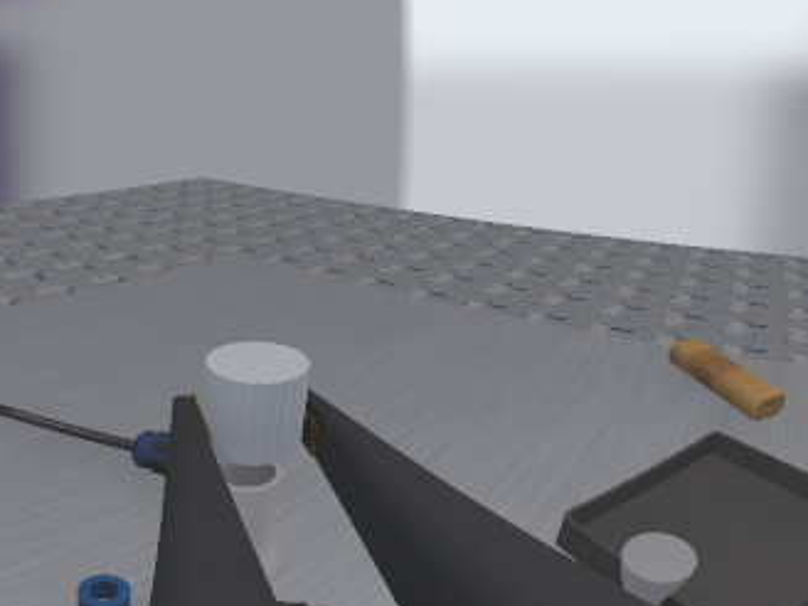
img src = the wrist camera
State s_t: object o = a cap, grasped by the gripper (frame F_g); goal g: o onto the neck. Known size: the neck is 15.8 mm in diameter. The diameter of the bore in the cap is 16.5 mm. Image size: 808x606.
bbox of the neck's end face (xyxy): [210, 452, 282, 490]
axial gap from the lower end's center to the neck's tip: 8.1 mm

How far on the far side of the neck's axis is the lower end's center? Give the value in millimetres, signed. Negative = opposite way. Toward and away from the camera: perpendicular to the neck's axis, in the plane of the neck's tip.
+0.1
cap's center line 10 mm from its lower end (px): (254, 398)
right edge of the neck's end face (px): (282, 472)
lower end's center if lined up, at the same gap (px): (250, 439)
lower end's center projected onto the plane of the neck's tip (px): (246, 470)

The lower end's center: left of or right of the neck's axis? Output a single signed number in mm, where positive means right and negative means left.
0.0
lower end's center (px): (249, 439)

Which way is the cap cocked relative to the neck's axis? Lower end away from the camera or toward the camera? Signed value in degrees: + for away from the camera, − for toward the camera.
0
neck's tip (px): (246, 470)
